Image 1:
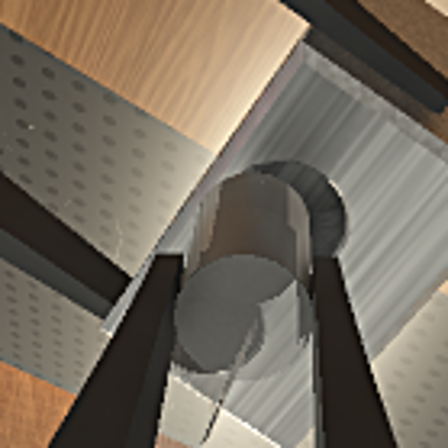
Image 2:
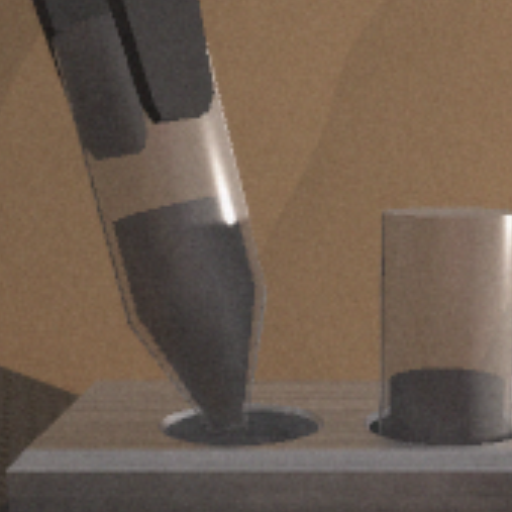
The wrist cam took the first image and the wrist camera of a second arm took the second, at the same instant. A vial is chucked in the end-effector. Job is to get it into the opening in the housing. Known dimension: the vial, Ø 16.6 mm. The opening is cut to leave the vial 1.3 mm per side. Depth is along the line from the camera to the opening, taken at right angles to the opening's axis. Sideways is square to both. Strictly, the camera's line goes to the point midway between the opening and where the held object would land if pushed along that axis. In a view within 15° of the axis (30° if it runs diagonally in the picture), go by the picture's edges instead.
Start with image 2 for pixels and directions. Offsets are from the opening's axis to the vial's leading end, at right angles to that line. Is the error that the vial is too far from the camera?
No
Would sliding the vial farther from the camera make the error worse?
No
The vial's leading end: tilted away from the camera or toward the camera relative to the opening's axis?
toward
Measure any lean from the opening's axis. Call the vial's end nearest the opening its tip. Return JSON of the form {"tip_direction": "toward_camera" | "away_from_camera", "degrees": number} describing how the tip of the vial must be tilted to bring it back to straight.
{"tip_direction": "away_from_camera", "degrees": 7}
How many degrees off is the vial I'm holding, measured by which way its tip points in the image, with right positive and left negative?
13°
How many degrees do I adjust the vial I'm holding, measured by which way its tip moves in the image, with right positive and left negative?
-13°
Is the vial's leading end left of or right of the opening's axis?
left
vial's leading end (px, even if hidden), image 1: [255, 193]
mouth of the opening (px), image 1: [286, 218]
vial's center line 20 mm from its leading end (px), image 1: [251, 238]
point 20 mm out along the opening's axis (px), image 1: [255, 281]
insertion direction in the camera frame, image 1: [0.21, -0.45, 0.87]
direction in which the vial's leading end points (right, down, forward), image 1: [0.00, -0.33, 0.94]
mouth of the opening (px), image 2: [241, 423]
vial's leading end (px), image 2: [229, 431]
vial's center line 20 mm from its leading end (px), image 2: [187, 265]
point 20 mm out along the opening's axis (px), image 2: [237, 261]
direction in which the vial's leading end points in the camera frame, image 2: [0.23, 0.96, 0.17]
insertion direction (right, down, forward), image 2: [0.00, 0.96, 0.27]
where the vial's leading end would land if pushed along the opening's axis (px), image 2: [229, 436]
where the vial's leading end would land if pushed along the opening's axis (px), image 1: [256, 192]
